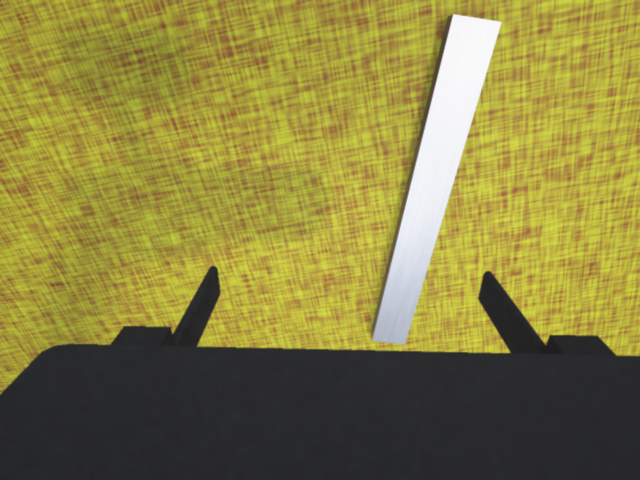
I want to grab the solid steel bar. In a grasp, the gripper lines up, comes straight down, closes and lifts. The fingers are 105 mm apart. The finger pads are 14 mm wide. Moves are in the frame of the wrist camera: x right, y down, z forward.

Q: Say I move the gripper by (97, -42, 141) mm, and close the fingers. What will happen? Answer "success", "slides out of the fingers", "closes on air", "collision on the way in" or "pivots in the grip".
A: success

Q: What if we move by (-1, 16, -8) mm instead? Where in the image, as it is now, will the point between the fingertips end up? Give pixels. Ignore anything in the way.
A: (349, 326)

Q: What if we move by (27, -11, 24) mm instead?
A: (403, 253)

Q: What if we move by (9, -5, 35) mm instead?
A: (361, 264)

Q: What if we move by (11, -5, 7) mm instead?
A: (373, 268)

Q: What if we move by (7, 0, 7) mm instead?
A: (363, 281)

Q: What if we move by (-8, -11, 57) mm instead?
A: (327, 252)

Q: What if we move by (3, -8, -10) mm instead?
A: (358, 265)
